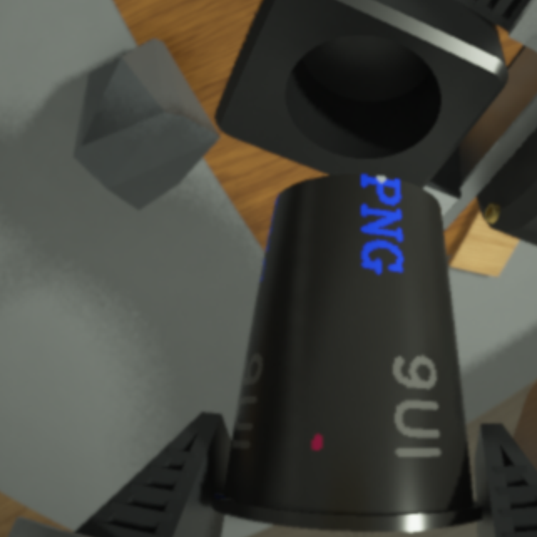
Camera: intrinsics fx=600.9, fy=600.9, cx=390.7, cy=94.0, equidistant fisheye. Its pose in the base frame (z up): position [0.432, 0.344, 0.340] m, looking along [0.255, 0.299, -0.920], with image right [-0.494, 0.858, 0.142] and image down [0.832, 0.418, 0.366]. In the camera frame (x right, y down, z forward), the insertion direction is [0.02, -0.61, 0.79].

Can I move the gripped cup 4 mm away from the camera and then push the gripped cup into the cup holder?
Not yet. That move goes the wrong way. Tilt the gripped cup's rear end 2° left and 18° towards the camera, pivoting on its leading end. Move the gripped cup 4 mm towards the camera. Then push it straight in.

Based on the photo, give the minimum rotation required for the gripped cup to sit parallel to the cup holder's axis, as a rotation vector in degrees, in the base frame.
[9, -15, -3]

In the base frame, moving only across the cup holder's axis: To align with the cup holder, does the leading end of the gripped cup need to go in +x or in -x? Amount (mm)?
3 mm -x

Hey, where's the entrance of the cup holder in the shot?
(363, 102)

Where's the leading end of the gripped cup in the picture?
(357, 212)

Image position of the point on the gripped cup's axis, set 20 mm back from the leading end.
(353, 327)

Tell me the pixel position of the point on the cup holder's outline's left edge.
(285, 95)

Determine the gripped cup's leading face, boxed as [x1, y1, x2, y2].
[274, 174, 441, 241]

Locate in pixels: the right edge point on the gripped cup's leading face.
(440, 215)

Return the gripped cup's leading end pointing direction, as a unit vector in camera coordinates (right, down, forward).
[0.01, -0.82, 0.57]

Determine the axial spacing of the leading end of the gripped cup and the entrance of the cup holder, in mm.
25

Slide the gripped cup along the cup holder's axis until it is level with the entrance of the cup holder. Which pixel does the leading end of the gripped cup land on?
(365, 116)
